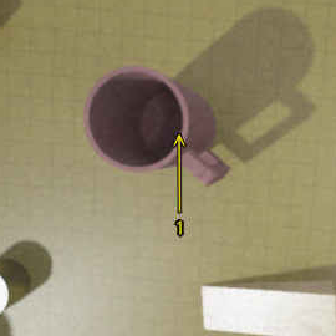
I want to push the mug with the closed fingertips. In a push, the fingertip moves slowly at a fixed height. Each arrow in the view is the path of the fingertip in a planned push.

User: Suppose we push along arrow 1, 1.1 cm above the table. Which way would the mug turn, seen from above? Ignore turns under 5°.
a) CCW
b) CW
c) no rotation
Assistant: c
